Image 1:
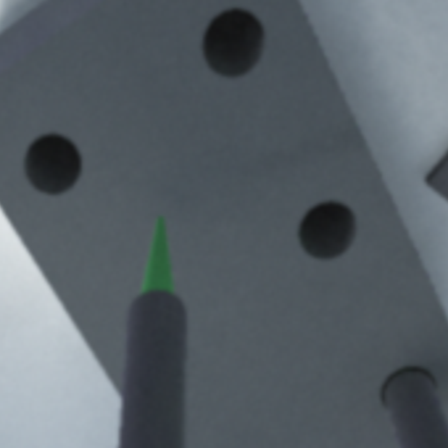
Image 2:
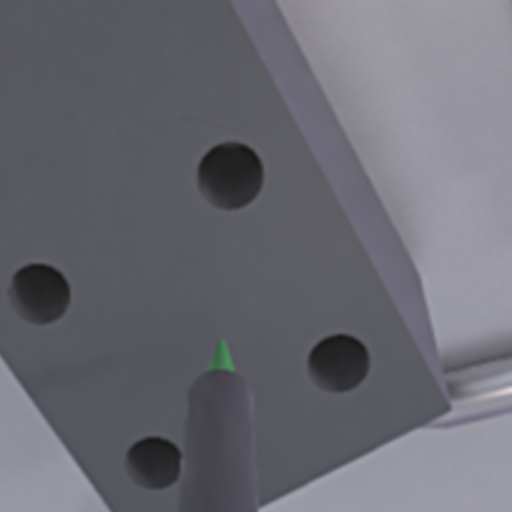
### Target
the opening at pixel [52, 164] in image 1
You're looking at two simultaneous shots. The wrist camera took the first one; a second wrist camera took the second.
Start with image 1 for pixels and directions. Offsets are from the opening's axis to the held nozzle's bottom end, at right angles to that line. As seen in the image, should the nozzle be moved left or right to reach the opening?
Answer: Left
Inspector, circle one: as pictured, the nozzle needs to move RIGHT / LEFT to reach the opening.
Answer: Left
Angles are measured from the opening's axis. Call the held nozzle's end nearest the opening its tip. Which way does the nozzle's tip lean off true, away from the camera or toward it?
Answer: Toward
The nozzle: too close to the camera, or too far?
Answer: Too far
